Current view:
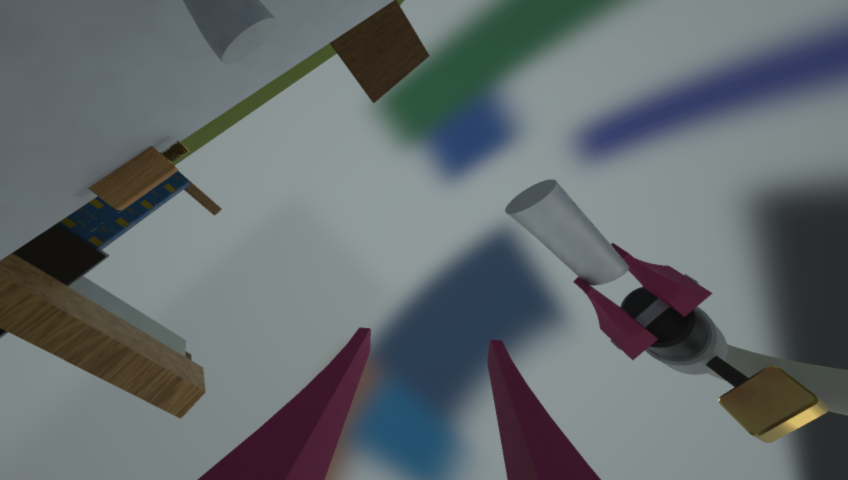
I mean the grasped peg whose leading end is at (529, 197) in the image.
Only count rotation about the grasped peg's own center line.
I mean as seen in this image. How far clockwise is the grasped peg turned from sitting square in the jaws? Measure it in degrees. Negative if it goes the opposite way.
25

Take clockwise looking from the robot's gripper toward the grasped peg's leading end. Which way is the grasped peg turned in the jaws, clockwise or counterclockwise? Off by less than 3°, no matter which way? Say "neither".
counterclockwise

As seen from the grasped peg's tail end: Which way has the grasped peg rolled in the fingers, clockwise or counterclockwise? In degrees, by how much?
counterclockwise, 25°

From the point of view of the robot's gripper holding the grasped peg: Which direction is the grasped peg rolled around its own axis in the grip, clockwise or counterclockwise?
counterclockwise
